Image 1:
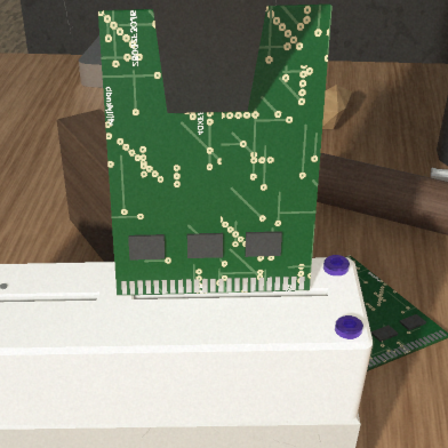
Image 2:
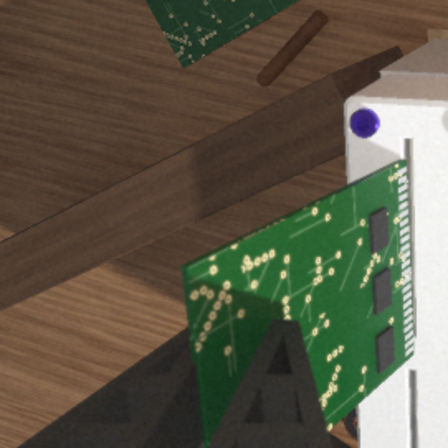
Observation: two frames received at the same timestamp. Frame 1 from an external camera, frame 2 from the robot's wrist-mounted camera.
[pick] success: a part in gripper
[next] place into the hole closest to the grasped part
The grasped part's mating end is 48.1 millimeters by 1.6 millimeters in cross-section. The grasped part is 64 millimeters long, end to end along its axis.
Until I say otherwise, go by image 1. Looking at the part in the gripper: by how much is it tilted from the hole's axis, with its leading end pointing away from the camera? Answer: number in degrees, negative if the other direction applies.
-15
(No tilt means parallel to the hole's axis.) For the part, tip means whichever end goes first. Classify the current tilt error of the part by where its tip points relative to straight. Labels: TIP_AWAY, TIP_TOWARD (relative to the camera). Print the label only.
TIP_TOWARD
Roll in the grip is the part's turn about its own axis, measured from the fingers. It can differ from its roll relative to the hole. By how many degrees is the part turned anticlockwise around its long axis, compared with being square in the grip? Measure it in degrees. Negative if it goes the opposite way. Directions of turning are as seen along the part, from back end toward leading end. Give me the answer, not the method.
+1
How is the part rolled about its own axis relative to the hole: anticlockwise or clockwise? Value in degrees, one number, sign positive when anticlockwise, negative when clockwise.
+1
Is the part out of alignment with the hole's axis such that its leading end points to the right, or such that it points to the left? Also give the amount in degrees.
Right, 1°
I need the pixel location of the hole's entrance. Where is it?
[230, 293]
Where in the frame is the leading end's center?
[212, 292]
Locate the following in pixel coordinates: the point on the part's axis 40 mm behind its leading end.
[214, 128]
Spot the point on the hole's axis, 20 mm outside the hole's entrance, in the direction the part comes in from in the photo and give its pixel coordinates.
[232, 227]
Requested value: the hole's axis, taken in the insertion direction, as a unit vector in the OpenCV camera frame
[0.03, 0.66, 0.75]
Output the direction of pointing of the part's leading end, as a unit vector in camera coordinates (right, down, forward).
[0.02, 0.83, 0.56]
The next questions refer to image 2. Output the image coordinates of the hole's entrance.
[408, 241]
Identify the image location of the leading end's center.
[407, 259]
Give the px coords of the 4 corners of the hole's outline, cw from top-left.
[402, 138], [411, 139], [414, 336], [406, 335]
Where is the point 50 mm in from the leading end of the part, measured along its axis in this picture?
[260, 361]
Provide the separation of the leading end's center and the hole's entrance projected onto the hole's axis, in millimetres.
0.5 mm
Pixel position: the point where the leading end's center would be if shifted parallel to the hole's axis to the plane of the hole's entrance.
[408, 258]
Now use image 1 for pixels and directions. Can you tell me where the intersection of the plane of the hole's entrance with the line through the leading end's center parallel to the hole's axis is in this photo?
[212, 293]
